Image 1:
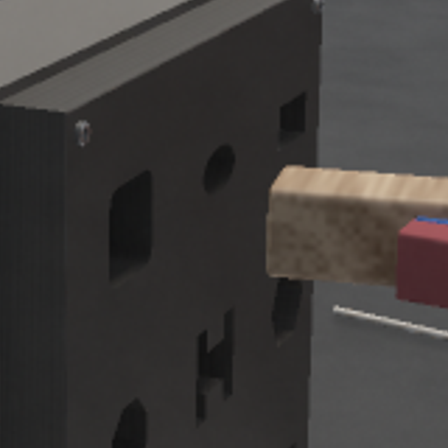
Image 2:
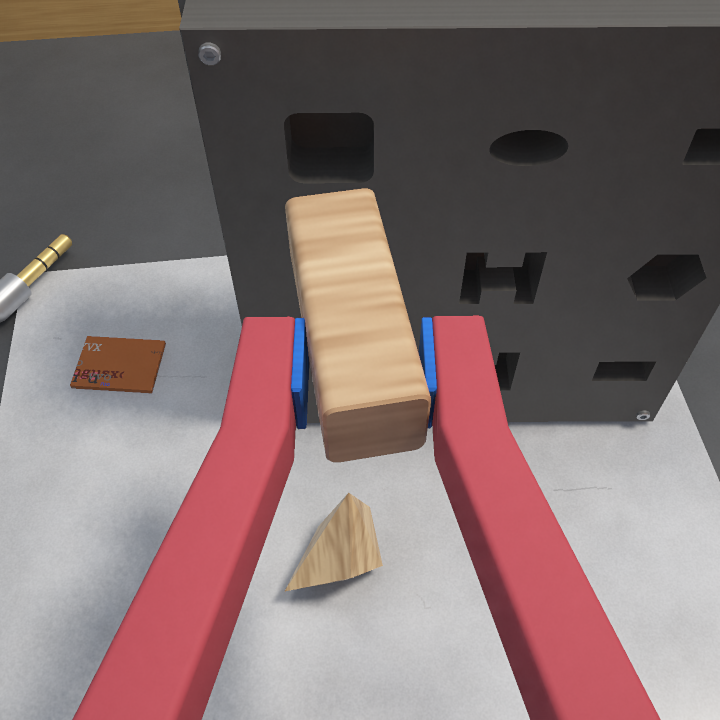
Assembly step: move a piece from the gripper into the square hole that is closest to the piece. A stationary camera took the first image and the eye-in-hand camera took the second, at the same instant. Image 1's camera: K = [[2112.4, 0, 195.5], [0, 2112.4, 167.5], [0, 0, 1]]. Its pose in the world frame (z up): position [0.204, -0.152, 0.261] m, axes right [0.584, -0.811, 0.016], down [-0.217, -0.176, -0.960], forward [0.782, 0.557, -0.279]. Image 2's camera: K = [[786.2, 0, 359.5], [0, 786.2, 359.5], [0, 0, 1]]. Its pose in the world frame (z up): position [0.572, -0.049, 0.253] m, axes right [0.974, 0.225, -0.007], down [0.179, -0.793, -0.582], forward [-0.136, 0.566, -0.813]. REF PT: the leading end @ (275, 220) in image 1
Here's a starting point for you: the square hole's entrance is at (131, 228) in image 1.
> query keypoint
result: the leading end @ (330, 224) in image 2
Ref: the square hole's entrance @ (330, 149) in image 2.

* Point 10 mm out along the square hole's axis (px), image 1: (176, 235)
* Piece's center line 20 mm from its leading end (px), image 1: (376, 228)
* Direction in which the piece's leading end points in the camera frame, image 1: [-0.98, -0.08, 0.20]
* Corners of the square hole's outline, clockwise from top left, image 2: (282, 113), (374, 112), (373, 182), (289, 183)
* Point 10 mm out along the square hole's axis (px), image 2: (329, 177)
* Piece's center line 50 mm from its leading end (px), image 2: (375, 425)
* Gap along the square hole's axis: 31 mm
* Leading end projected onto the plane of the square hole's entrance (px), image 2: (333, 130)
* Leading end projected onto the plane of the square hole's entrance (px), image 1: (133, 200)
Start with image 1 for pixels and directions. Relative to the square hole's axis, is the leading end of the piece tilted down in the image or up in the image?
Down
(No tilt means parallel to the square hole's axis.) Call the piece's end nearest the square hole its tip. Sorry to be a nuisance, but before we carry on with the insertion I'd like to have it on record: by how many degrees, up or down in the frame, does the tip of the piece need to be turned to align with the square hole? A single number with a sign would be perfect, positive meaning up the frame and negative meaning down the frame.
+3°
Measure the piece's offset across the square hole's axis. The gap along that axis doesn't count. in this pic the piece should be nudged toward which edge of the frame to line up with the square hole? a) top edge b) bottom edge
b
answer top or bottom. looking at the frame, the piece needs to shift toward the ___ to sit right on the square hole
bottom
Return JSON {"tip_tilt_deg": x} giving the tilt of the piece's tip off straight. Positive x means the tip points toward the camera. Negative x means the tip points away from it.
{"tip_tilt_deg": 10}
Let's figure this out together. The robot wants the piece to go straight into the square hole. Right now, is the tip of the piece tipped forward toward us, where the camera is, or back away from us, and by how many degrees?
Forward toward us, 10 degrees.
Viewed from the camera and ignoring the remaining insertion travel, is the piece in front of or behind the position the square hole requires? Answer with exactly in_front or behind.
in_front
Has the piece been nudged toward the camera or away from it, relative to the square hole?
Toward it
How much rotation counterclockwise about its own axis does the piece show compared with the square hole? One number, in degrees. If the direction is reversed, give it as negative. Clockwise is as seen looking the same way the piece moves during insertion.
0
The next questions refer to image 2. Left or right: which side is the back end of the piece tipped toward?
Right
